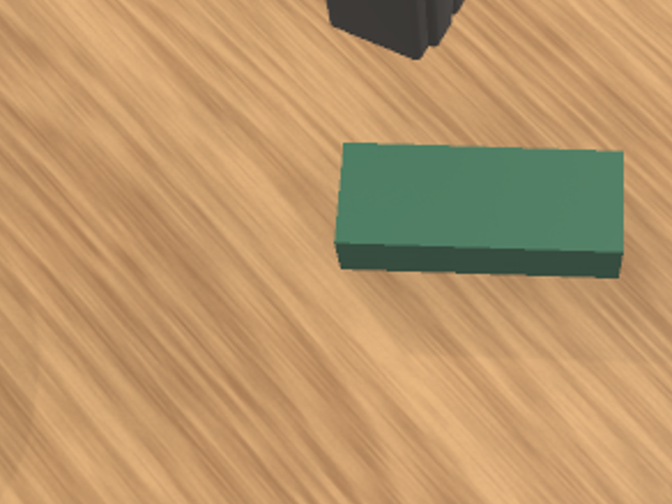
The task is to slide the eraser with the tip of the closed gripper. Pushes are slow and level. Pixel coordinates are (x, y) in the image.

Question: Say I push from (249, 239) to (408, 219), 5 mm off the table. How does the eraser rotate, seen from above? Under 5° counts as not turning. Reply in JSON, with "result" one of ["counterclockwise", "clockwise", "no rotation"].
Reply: {"result": "no rotation"}
